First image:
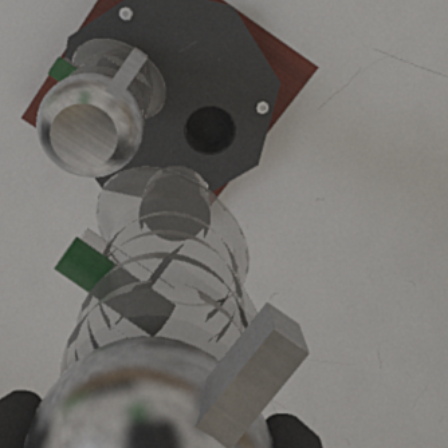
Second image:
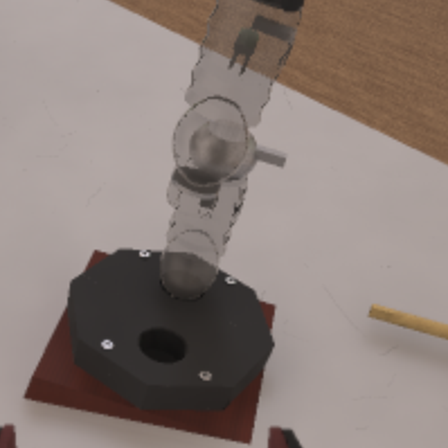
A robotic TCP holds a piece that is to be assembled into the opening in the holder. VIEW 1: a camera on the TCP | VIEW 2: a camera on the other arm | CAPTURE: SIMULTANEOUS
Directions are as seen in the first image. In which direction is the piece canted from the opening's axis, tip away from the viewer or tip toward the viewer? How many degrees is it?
Away, 6°
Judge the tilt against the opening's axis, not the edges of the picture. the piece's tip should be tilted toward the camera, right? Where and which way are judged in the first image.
yes
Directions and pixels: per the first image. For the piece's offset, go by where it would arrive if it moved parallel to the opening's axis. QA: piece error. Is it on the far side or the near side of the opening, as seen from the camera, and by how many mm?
Near side, 2.4 mm
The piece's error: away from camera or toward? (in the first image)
Toward the camera.
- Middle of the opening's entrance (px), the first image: [209, 130]
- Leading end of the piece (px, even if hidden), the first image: [176, 194]
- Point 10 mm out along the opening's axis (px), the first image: [211, 139]
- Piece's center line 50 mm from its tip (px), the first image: [165, 309]
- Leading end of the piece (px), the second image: [187, 205]
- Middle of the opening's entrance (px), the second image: [163, 344]
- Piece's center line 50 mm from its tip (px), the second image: [239, 59]
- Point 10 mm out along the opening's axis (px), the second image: [168, 326]
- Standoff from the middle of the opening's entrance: 5.66 cm
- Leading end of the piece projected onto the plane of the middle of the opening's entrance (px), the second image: [155, 323]
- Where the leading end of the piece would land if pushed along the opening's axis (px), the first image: [178, 127]
